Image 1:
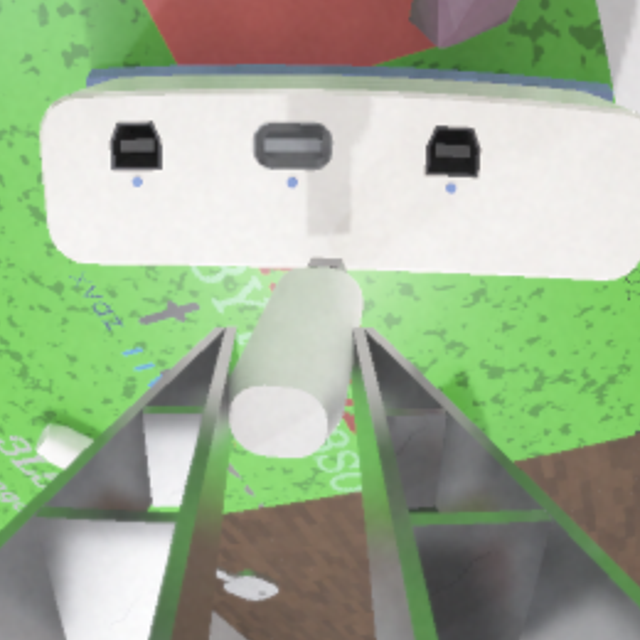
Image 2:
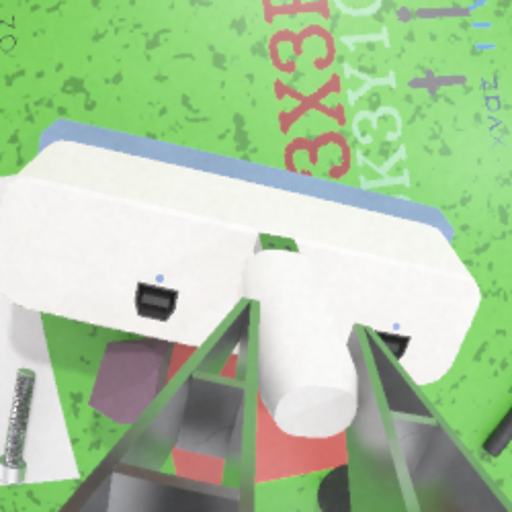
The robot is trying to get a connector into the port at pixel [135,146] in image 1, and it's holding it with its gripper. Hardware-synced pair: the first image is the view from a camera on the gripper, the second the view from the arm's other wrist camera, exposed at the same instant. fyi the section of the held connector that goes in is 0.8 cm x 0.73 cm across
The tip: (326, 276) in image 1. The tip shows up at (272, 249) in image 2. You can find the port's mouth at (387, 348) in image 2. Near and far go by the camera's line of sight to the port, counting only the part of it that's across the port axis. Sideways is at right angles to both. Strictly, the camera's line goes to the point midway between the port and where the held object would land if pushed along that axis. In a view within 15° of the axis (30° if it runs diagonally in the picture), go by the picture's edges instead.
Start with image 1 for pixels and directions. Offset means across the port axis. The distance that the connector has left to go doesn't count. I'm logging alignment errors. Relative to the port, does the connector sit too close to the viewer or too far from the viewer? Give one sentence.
It sits too far from the viewer.
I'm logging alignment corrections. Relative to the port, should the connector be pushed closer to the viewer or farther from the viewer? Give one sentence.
It should be pushed closer to the viewer.
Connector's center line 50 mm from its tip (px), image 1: (280, 415)
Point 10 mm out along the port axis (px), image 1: (120, 156)
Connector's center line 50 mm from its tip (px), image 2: (314, 404)
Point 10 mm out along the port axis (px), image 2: (395, 372)
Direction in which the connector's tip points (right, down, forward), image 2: [-0.17, -0.41, 0.89]
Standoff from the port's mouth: 6 mm
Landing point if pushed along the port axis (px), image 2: (271, 237)
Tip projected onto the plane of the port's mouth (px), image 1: (327, 265)
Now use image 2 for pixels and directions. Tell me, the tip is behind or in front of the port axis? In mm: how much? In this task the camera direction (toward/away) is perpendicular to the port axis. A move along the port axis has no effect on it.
In front, 37 mm
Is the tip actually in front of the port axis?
Yes
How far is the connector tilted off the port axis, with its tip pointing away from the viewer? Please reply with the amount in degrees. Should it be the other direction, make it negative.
-2.8
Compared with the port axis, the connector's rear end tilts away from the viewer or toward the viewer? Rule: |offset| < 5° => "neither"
neither
